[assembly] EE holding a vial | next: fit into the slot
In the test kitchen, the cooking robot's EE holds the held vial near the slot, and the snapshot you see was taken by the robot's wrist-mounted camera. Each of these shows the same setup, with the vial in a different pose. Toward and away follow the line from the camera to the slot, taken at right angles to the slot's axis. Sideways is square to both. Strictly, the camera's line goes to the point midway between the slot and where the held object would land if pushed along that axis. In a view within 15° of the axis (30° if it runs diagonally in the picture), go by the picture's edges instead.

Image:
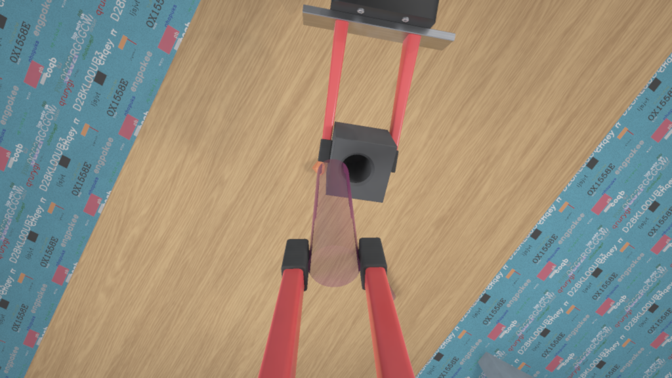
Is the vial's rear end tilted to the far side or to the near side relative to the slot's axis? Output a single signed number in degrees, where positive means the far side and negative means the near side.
0
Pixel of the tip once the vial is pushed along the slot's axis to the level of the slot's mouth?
(332, 162)

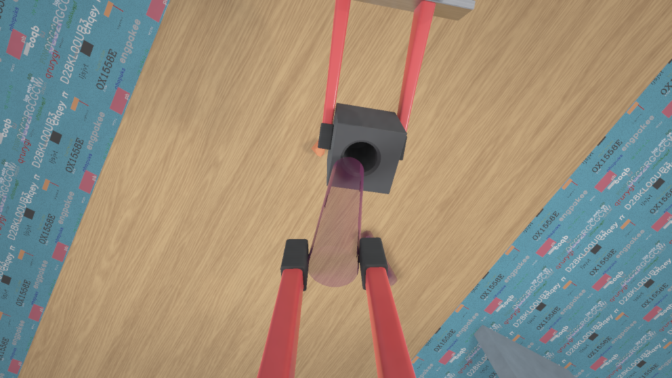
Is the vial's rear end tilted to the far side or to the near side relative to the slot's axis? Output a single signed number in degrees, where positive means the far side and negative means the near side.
-5
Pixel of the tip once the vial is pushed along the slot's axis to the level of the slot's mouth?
(347, 169)

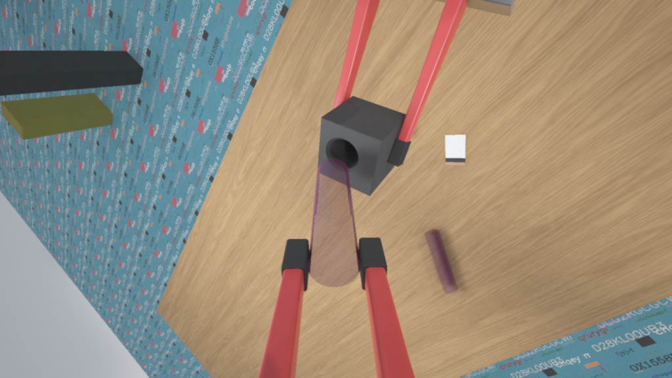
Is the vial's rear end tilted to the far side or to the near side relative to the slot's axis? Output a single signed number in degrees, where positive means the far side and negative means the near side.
-30
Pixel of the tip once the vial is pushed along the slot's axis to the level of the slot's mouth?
(342, 163)

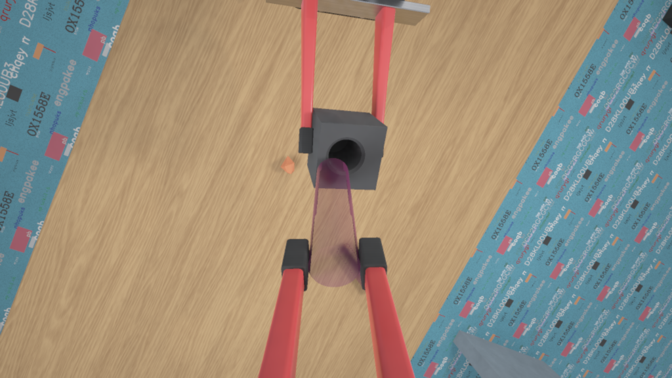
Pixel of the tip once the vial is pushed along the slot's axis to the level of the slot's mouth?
(332, 171)

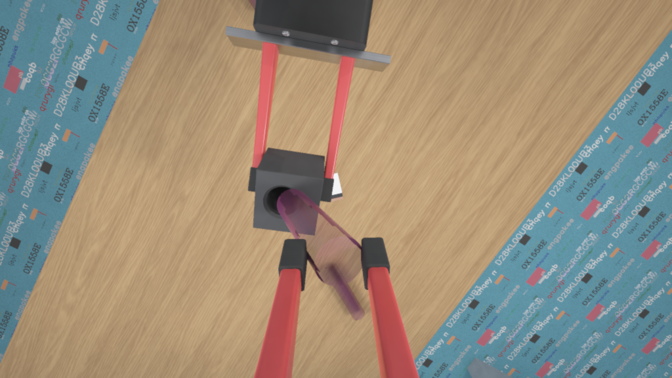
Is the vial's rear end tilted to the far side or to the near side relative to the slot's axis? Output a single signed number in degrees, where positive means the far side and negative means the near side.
-19
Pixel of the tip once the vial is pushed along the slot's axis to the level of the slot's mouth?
(292, 200)

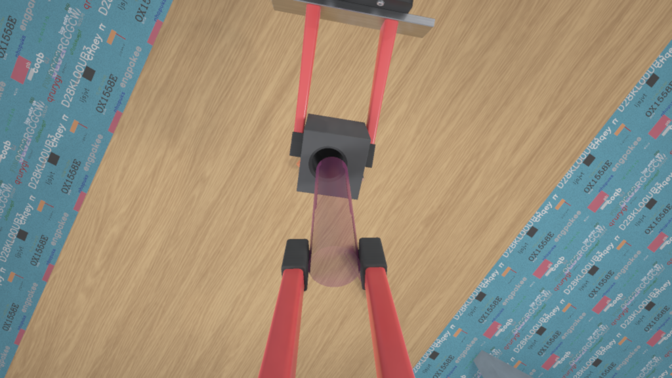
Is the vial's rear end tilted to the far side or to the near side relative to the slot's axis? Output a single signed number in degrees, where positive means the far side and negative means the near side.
0
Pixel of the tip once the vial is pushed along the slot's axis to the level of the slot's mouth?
(331, 166)

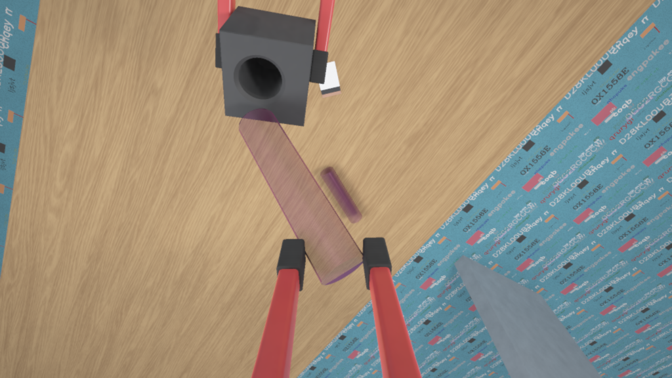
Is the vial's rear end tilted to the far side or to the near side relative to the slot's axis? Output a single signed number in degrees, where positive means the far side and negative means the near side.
0
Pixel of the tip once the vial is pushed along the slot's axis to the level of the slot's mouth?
(258, 117)

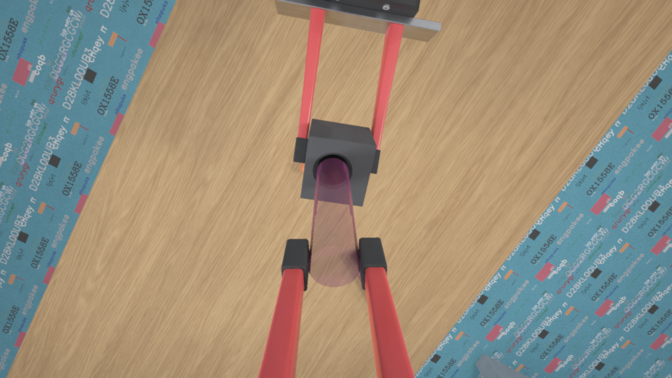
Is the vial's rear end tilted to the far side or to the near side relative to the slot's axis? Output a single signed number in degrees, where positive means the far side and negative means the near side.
0
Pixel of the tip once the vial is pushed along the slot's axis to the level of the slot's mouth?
(332, 171)
